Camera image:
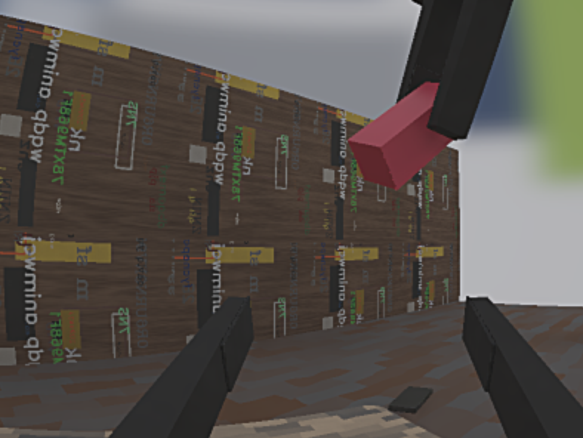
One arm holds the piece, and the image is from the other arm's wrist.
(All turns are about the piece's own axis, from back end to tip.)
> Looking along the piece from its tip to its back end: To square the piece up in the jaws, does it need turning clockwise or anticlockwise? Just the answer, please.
anticlockwise
